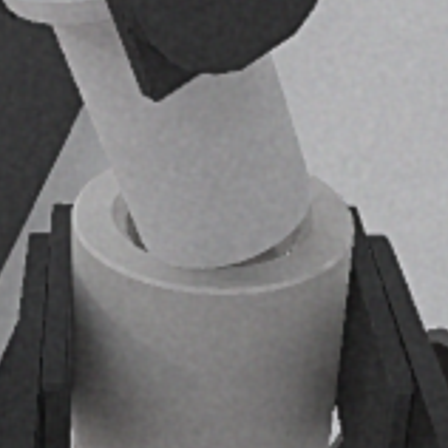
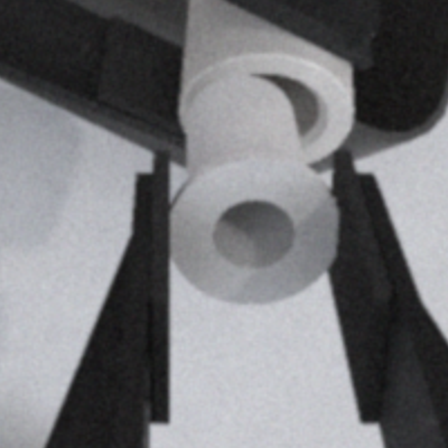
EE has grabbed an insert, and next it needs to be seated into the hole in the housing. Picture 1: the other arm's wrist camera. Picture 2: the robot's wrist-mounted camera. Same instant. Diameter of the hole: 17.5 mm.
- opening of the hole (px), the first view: (212,212)
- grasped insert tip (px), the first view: (224,207)
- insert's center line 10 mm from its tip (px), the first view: (195,125)
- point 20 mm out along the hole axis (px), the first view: (222,28)
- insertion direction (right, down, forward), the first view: [-0.01, 0.87, 0.48]
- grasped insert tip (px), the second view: (240,123)
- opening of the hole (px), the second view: (265,117)
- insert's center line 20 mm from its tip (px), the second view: (248,189)
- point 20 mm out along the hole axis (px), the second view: (263,215)
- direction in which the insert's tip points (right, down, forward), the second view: [-0.01, -0.44, 0.90]
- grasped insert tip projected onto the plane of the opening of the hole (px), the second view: (240,109)
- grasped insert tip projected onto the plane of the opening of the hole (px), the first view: (223,235)

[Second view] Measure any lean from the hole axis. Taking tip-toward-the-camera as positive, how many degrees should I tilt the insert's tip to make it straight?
20 degrees

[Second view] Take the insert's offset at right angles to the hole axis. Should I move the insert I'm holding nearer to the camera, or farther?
I should move it farther.

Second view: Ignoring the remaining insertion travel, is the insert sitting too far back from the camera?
No.

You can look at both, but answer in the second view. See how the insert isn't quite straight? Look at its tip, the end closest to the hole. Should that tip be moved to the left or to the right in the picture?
Right

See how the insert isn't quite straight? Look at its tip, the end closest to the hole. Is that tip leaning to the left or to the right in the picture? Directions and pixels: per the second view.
Left

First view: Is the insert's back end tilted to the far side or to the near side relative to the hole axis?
near side
